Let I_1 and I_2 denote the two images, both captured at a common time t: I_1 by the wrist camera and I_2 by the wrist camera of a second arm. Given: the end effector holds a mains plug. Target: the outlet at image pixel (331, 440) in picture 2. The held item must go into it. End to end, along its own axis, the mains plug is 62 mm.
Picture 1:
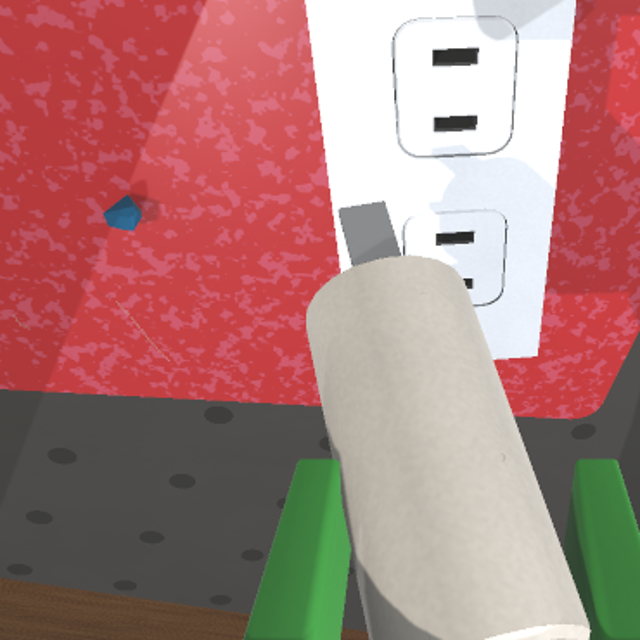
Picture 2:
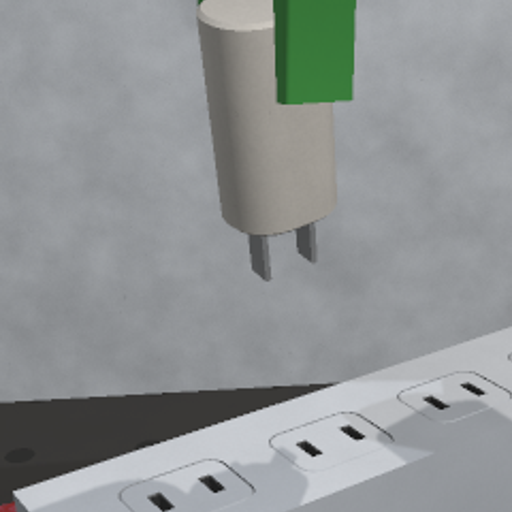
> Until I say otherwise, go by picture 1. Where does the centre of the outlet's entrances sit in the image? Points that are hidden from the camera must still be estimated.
(455, 91)
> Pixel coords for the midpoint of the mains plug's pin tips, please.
(364, 239)
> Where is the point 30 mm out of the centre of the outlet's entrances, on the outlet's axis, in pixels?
(475, 191)
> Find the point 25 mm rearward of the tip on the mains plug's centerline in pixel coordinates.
(404, 383)
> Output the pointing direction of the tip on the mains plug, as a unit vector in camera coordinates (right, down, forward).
[-0.26, -0.78, 0.57]
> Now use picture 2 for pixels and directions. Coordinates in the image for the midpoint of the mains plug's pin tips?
(284, 266)
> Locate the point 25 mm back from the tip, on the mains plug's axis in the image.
(276, 170)
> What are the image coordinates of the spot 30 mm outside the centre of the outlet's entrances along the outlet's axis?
(326, 327)
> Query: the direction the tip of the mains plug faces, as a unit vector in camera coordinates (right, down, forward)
[0.00, 0.74, 0.67]
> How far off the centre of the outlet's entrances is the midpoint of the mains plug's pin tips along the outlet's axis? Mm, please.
40 mm
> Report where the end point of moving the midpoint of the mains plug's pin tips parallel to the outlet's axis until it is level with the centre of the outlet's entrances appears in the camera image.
(292, 414)
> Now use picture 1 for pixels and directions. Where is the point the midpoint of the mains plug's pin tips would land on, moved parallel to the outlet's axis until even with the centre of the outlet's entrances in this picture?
(359, 97)
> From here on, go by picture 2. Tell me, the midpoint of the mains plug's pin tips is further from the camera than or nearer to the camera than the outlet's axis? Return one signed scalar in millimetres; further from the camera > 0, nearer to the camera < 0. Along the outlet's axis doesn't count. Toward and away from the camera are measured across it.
14
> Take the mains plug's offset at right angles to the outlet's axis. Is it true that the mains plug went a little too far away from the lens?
Yes
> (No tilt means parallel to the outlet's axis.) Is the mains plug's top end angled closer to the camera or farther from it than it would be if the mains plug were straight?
It's angled closer to the camera.
